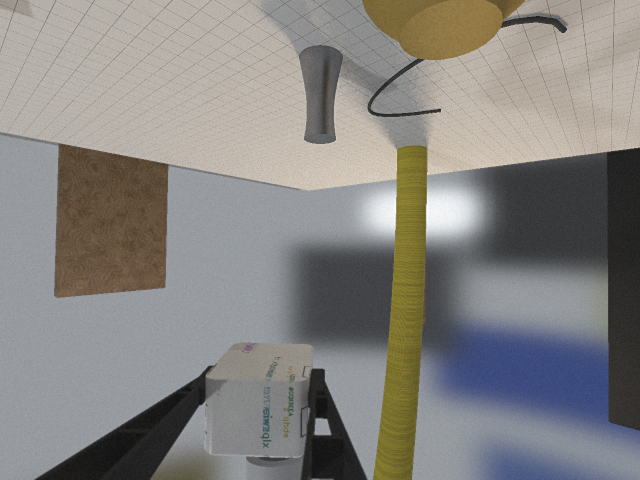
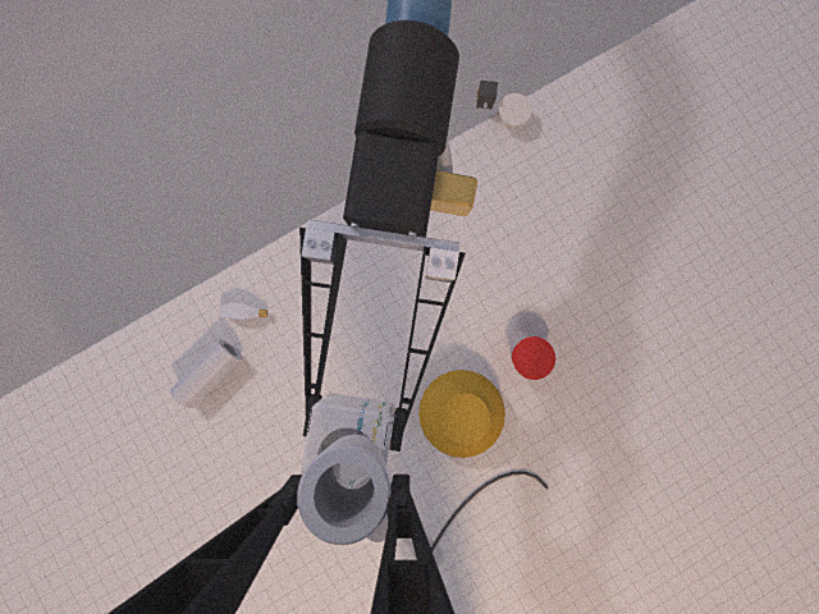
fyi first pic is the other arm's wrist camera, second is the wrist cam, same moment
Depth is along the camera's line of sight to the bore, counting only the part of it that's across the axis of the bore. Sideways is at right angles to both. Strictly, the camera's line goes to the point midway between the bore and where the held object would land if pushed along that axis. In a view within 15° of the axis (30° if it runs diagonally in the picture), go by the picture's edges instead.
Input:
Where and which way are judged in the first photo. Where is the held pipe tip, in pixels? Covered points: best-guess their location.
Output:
(278, 452)
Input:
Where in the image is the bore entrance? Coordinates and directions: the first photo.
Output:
(267, 424)
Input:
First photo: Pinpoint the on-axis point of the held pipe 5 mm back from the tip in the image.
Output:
(278, 463)
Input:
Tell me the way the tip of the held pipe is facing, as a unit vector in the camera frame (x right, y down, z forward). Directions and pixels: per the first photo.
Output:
[-0.04, -0.98, 0.21]
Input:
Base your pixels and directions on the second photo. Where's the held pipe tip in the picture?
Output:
(353, 467)
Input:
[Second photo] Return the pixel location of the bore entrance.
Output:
(346, 457)
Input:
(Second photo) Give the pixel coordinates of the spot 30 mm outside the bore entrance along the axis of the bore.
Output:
(336, 477)
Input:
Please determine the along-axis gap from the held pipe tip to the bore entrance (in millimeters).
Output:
14 mm
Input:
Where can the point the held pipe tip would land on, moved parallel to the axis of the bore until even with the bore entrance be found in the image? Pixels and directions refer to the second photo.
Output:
(357, 458)
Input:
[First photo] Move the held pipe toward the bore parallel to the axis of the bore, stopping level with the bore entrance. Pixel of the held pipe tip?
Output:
(278, 425)
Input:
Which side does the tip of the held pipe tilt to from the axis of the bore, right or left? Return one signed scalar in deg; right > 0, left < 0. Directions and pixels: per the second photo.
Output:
0
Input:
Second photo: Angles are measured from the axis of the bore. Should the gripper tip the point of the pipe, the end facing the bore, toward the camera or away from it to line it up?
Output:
Toward the camera
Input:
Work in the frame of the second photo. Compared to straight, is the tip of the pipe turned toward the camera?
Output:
No
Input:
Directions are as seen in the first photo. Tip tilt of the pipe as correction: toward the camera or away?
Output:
As correction, the tip should be tilted 13° toward the camera.
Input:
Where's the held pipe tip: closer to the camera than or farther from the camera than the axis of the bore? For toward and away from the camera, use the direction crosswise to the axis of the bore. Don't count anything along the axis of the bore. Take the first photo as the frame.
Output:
Closer
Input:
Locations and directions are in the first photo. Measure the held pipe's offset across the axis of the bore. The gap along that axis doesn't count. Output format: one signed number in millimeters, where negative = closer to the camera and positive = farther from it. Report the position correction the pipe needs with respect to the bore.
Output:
1
